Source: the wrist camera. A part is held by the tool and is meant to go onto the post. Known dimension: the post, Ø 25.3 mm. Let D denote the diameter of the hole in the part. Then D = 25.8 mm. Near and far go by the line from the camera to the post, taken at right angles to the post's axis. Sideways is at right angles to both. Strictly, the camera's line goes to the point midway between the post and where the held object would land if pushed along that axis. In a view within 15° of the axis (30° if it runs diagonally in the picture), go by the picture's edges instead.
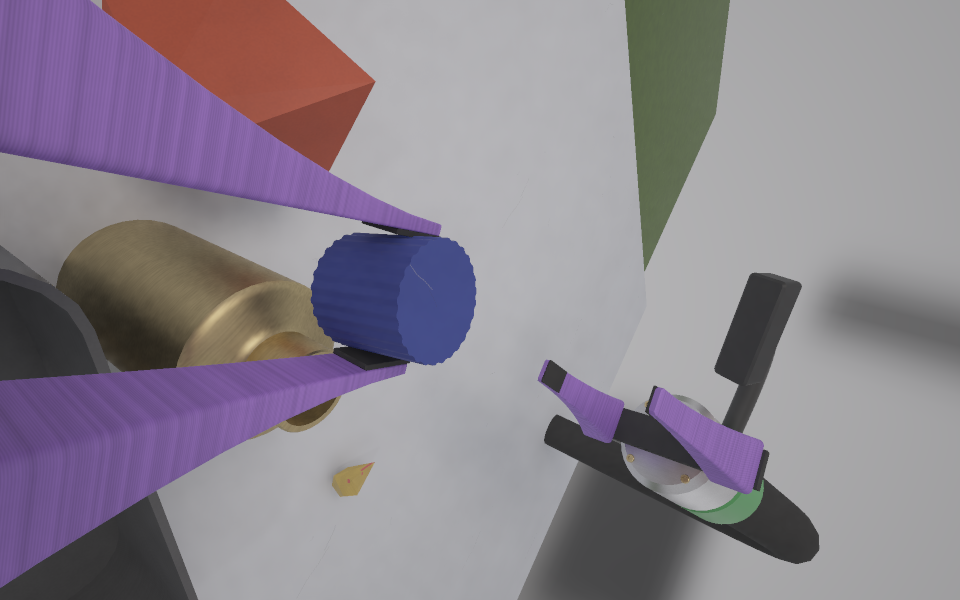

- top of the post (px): (313, 391)
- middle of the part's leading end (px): (358, 289)
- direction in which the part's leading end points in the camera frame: [-0.84, -0.12, 0.54]
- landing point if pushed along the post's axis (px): (346, 284)
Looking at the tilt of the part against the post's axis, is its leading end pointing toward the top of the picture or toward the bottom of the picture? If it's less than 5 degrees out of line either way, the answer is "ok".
down
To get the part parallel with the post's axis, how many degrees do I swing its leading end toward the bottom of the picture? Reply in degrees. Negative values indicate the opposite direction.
-9
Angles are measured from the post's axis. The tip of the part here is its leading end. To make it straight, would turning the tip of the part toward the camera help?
Yes
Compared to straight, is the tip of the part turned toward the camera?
No
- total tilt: 12 degrees
